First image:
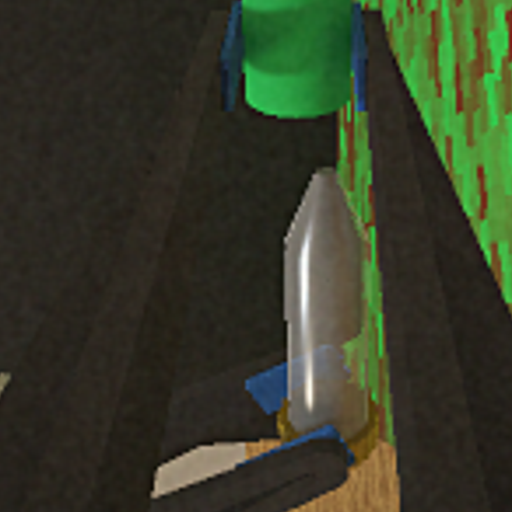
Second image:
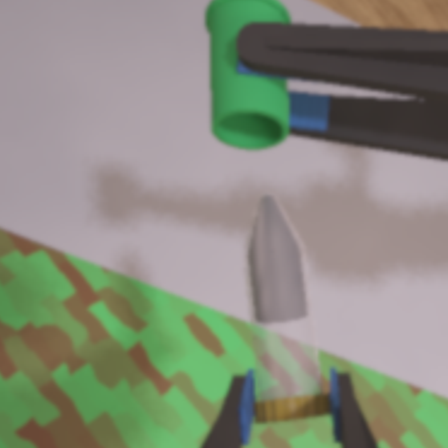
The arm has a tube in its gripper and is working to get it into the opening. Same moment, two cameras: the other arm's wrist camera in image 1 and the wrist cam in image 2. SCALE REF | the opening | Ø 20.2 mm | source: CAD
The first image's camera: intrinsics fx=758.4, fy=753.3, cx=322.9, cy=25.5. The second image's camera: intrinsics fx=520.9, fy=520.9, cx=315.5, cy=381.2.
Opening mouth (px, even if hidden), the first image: [298, 93]
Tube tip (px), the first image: [326, 171]
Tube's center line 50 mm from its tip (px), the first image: [328, 363]
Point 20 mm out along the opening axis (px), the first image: [300, 172]
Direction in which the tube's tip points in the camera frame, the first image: [-0.01, -0.97, -0.24]
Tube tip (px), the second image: [266, 195]
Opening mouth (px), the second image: [250, 131]
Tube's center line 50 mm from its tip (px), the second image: [285, 353]
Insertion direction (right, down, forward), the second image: [-0.02, -1.00, 0.04]
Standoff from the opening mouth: 17.3 mm
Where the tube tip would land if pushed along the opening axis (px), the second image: [265, 141]
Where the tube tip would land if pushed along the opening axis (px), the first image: [326, 101]
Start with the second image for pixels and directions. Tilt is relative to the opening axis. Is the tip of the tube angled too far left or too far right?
Too far left
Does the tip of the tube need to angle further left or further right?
Further right
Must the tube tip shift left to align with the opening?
Yes
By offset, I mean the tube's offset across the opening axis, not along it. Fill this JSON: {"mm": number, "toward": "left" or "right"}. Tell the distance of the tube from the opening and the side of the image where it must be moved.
{"mm": 4.8, "toward": "left"}
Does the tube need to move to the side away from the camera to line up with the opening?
No
